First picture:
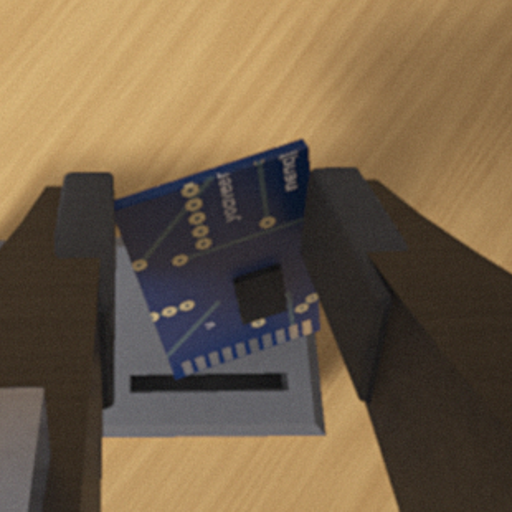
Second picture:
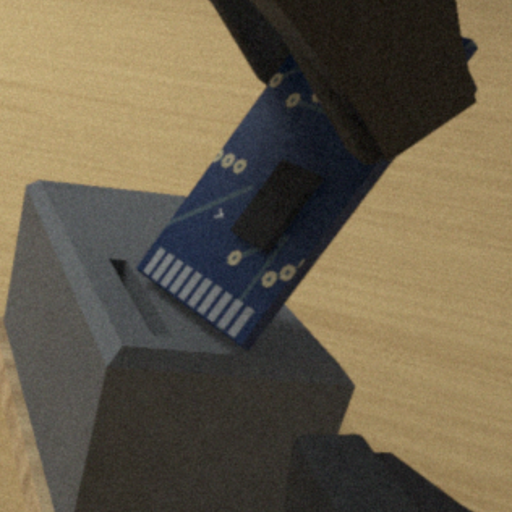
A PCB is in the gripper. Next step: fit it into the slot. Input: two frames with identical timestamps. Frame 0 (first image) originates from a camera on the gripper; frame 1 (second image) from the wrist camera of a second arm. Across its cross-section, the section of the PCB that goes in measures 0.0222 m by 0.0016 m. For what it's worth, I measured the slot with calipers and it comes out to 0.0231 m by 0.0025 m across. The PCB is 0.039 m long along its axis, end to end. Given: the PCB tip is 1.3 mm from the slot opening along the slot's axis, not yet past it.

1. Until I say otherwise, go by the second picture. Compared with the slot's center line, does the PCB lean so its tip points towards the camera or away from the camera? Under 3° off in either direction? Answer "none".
towards
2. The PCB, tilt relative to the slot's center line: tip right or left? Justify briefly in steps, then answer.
Tip at (187, 307)
20 mm back along its center line: (292, 164)
If it were straight, that would be at (230, 140)
The difference has a component of 69.3 px right
At about 9.18 px/mm, that's 69.3 / 9.18 = 7.5 mm
Its back end leans asin(7.5 / 20) = 22° that way, so its tip points left
Final answer: left
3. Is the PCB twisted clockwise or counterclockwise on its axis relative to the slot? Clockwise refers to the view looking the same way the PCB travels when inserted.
counterclockwise
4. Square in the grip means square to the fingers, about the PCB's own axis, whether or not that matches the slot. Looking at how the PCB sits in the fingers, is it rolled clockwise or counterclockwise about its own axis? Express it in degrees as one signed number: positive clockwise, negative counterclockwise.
-12
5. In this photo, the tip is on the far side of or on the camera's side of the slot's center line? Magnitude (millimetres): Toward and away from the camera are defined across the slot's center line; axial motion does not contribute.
camera's side, 3.8 mm
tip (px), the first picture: (246, 350)
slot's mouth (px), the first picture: (208, 382)
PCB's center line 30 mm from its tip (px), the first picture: (219, 222)
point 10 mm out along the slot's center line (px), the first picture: (211, 386)
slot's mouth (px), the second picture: (138, 294)
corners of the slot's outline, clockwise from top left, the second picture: (108, 258), (125, 260), (173, 337), (152, 335)
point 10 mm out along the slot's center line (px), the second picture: (155, 217)
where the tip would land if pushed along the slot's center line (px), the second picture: (184, 317)
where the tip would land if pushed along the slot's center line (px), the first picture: (245, 350)
